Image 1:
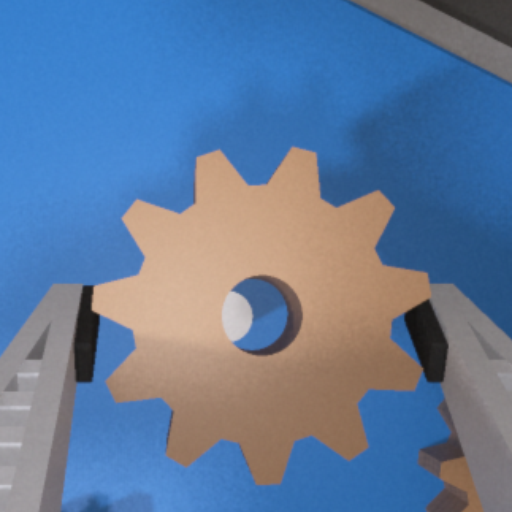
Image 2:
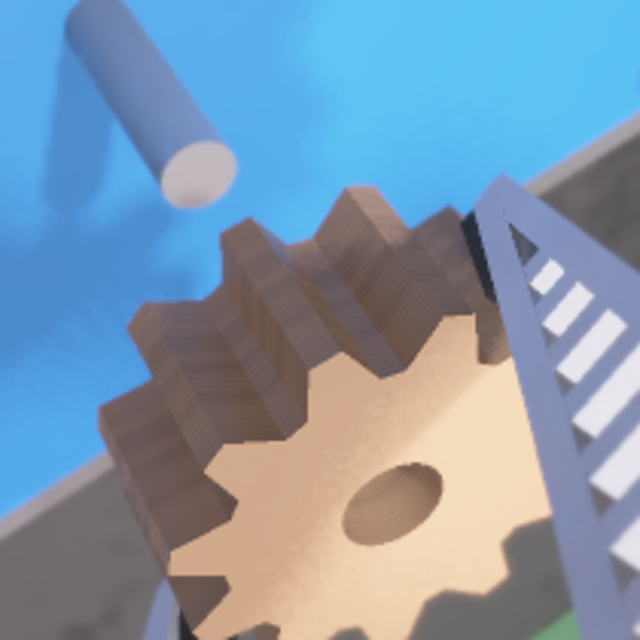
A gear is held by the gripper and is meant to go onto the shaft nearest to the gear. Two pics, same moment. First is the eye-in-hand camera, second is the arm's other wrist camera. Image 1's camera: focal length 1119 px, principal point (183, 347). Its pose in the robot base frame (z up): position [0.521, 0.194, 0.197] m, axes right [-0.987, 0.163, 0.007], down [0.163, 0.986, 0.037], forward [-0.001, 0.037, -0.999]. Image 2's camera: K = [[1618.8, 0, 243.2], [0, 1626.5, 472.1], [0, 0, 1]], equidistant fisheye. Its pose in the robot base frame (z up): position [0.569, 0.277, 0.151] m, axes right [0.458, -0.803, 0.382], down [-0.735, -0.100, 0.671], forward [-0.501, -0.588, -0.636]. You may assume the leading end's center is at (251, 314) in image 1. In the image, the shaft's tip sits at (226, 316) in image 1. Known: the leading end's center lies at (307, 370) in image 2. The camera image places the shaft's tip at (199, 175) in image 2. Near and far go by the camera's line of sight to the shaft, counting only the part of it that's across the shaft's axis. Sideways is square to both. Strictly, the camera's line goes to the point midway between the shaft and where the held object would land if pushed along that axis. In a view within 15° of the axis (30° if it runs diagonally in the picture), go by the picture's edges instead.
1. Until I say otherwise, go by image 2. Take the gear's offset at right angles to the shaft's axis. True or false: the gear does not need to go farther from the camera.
True
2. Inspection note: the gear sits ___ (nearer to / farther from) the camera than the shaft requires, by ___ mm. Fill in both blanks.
Farther from, 1 mm
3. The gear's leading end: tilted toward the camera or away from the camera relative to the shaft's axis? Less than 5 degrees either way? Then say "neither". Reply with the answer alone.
neither
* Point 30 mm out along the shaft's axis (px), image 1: (238, 319)
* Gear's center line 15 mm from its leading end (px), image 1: (261, 315)
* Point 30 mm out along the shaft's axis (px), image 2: (337, 385)
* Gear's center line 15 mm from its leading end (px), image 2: (388, 497)
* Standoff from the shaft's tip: 26 mm
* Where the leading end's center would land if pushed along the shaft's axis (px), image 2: (191, 192)
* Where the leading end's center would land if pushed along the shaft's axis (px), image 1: (239, 313)
